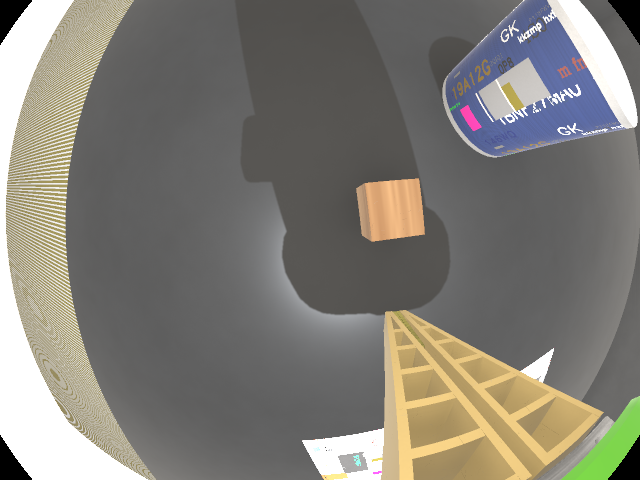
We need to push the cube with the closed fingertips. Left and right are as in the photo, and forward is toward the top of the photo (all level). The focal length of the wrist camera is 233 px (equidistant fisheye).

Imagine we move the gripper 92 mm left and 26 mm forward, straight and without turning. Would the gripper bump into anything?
No.
